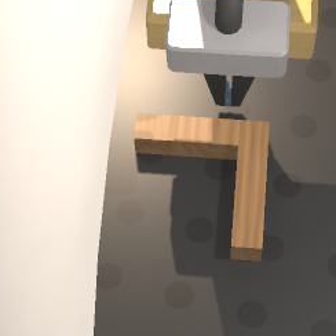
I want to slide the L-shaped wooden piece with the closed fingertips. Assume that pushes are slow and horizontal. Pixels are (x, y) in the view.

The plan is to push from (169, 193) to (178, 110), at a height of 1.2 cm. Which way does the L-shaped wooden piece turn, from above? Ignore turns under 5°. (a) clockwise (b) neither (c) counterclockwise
a
